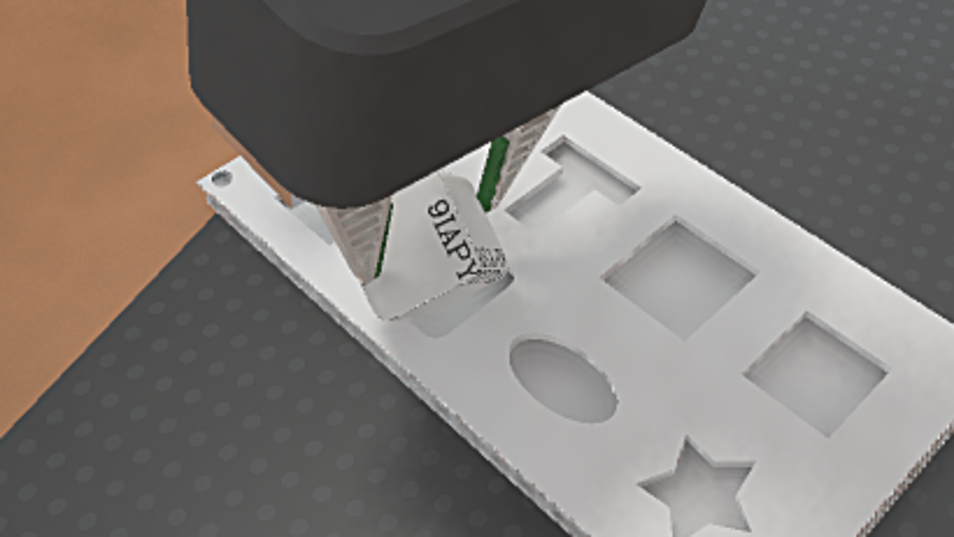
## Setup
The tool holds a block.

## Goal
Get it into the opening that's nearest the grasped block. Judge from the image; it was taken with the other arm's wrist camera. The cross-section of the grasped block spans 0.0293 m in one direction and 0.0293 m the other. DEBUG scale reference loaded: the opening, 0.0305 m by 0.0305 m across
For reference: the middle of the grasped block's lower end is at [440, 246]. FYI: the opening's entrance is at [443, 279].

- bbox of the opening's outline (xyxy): [364, 220, 521, 343]
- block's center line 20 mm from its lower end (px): [411, 244]
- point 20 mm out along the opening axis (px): [430, 231]
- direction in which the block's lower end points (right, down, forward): [0.16, 0.04, 0.99]
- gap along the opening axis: 18 mm
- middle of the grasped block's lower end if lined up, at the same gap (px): [432, 237]
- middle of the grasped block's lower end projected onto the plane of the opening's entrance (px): [451, 288]

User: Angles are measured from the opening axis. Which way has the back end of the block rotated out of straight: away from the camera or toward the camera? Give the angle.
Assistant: Toward the camera, 35°

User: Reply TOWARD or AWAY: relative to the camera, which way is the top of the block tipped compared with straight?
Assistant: TOWARD

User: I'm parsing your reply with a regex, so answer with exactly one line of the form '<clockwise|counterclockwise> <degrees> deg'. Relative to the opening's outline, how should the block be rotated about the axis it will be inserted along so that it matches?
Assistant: counterclockwise 24 deg

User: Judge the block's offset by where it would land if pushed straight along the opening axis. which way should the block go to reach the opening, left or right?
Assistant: left

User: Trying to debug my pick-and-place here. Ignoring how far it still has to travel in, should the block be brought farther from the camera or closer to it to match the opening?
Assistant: Farther

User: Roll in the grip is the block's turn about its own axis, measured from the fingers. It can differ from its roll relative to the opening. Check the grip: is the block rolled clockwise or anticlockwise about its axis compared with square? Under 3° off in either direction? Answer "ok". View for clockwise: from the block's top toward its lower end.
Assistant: clockwise

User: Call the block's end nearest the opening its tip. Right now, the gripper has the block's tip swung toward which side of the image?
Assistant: Right
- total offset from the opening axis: 4 mm
